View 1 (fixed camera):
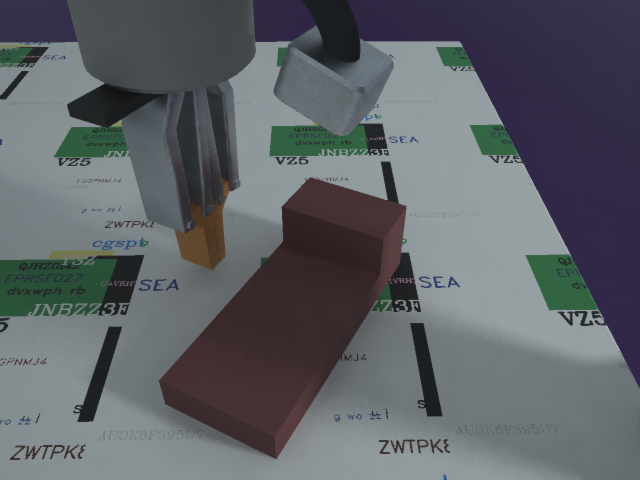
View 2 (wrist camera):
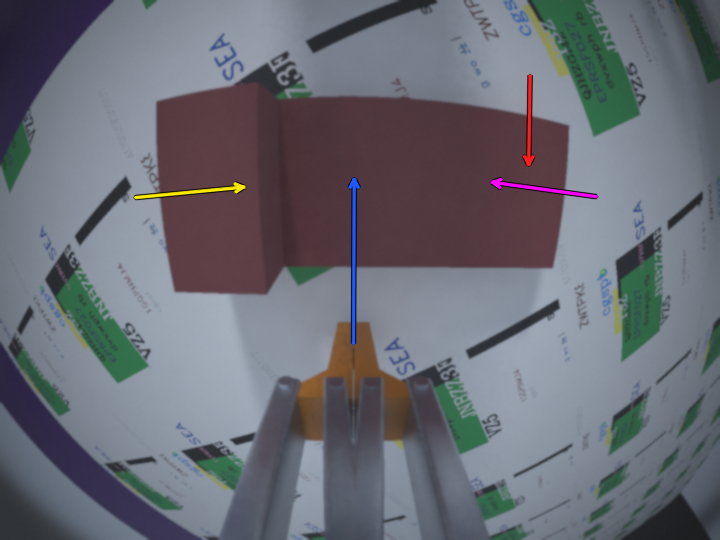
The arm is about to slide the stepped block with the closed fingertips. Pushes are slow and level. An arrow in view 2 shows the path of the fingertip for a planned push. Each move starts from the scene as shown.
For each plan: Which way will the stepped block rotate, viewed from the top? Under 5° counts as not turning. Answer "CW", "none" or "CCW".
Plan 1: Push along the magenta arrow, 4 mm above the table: none
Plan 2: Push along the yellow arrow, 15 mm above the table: none
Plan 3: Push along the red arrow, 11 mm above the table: CW
